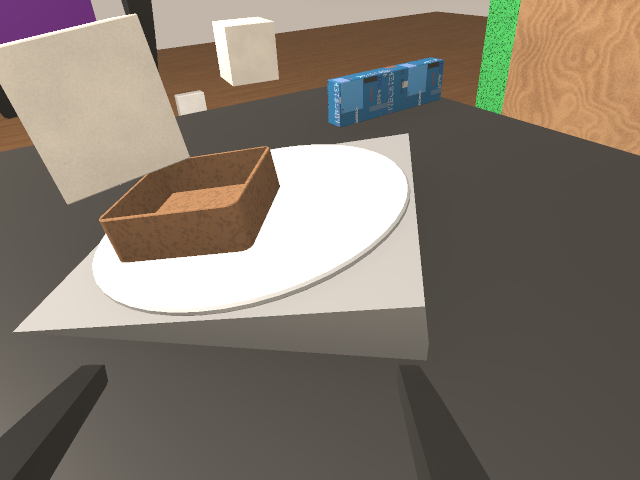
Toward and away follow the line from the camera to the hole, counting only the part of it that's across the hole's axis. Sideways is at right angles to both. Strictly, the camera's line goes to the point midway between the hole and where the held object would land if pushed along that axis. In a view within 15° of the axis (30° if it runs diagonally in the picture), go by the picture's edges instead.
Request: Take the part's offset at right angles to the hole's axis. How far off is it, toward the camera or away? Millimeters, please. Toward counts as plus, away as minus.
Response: -20.6 mm
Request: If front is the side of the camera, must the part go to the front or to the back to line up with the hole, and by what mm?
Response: To the front, 20.6 mm.
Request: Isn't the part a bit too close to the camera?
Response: No
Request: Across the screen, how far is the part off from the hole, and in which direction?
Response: 27.0 mm to the left
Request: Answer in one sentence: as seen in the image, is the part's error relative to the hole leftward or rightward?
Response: Its error is leftward.
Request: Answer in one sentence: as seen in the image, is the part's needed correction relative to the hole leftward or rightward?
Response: Its needed correction is rightward.
